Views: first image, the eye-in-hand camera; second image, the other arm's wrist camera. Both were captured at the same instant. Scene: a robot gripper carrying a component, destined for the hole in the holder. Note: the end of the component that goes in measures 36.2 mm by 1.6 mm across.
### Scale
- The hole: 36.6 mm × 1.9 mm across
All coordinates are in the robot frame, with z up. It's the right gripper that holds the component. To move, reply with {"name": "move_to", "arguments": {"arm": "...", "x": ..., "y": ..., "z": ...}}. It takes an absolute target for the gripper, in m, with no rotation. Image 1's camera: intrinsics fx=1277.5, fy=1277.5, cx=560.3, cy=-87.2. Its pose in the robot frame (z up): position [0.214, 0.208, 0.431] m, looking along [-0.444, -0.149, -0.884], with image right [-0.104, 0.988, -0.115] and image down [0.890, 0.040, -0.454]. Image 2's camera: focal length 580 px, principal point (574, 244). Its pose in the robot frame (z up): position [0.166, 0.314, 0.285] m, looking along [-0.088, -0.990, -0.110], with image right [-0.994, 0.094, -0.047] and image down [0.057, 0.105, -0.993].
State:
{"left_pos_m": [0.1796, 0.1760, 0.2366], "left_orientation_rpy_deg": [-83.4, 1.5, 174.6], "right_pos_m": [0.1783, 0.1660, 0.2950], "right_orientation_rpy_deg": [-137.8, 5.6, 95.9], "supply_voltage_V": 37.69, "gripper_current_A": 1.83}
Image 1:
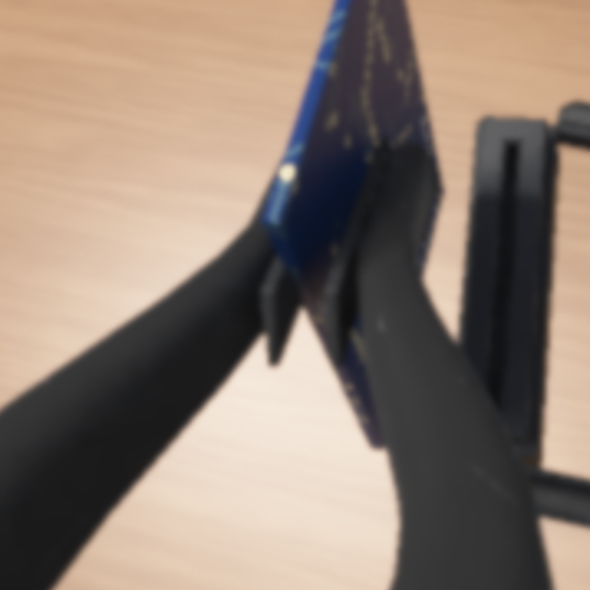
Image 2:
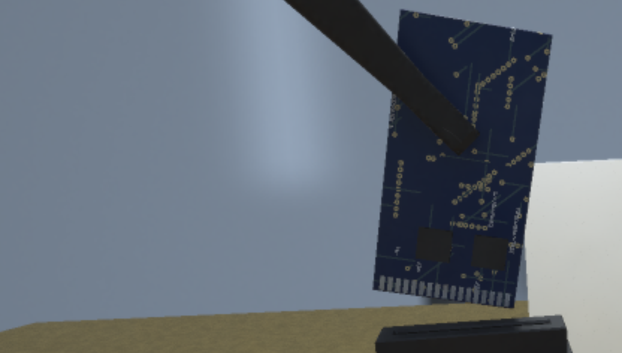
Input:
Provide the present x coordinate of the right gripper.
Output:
0.1783 m
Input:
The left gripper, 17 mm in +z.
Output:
{"name": "move_to", "arguments": {"arm": "left", "x": 0.1796, "y": 0.1760, "z": 0.2536}}
